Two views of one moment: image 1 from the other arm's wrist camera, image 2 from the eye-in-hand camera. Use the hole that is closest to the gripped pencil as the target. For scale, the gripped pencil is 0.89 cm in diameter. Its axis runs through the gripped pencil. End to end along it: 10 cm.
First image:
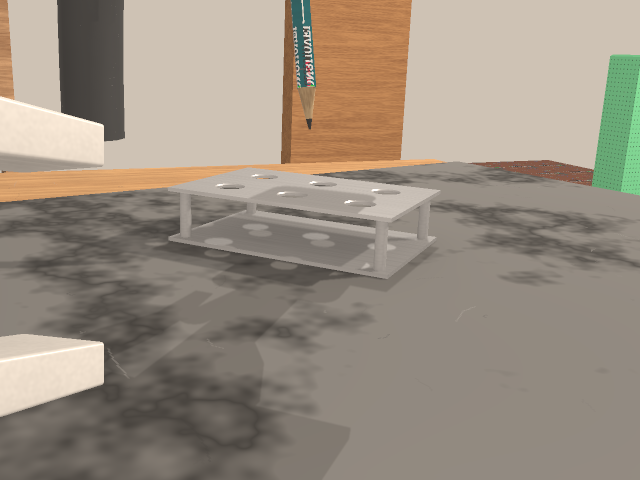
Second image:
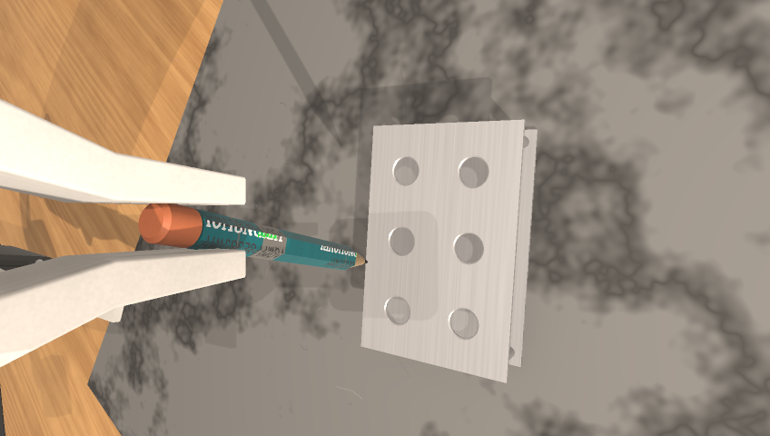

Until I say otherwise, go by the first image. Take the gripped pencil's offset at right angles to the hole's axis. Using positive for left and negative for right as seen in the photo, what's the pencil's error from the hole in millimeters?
-6.5 mm
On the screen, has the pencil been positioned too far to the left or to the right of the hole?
It has been positioned too far to the right.
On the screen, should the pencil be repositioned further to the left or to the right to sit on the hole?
It should be repositioned further to the left.
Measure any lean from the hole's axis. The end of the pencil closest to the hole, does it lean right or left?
It leans right.
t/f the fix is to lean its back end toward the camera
true
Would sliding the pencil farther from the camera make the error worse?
No
